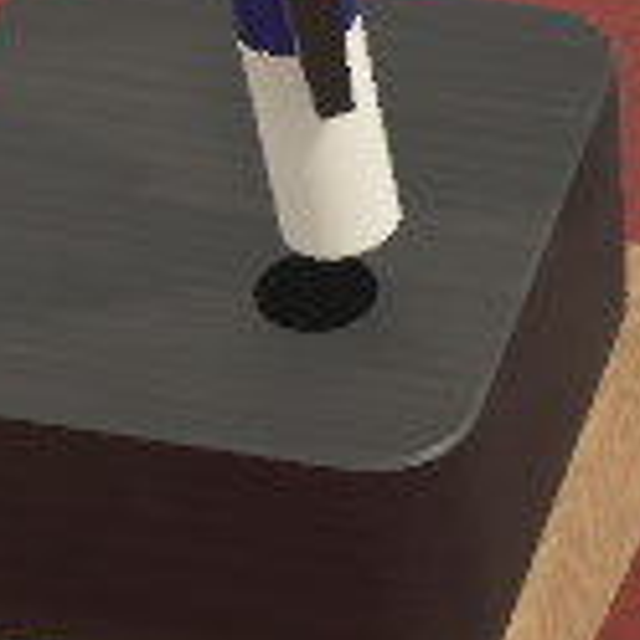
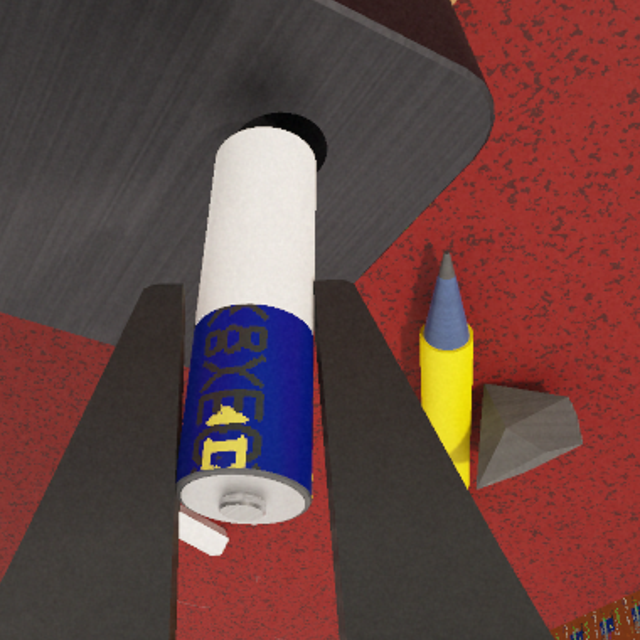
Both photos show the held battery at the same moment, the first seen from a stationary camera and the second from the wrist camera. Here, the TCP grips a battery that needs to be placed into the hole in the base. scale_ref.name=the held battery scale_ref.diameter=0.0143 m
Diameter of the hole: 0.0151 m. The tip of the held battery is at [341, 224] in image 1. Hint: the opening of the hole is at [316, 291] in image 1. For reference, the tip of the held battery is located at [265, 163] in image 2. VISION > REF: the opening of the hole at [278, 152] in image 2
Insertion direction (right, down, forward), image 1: [0.09, 0.78, 0.62]
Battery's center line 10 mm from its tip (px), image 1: [327, 157]
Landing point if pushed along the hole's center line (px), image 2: [262, 131]
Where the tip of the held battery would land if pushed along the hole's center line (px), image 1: [345, 271]
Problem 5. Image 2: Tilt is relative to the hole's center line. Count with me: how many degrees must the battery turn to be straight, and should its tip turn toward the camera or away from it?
4 degrees, away from the camera.
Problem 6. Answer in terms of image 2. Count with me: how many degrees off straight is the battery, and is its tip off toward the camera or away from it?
4 degrees, toward the camera.
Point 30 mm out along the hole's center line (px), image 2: [293, 301]
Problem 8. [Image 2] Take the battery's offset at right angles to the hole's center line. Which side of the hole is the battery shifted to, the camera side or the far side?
The camera side, 4.4 mm.
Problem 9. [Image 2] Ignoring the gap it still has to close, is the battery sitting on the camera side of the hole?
Yes
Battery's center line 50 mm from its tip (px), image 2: [242, 500]
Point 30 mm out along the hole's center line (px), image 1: [296, 99]
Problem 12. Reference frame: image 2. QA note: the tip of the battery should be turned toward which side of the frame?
Left
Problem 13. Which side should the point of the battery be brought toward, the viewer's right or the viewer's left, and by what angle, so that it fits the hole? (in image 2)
The viewer's left, 6°
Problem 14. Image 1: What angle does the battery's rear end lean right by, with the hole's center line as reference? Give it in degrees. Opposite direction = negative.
-5
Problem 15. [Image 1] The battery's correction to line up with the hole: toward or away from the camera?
Toward
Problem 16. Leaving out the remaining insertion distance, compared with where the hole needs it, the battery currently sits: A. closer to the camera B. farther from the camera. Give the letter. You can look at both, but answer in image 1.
B
